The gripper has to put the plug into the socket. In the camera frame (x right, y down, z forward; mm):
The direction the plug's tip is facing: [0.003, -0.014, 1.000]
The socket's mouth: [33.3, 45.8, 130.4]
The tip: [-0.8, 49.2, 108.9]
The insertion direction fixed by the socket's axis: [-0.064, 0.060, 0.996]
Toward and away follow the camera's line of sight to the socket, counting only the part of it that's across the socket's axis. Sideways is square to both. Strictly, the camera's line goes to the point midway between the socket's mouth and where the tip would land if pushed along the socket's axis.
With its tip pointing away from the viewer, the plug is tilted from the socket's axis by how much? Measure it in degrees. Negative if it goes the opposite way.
-2
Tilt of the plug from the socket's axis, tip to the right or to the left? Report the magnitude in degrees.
5° right
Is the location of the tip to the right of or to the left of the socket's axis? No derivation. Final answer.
Left
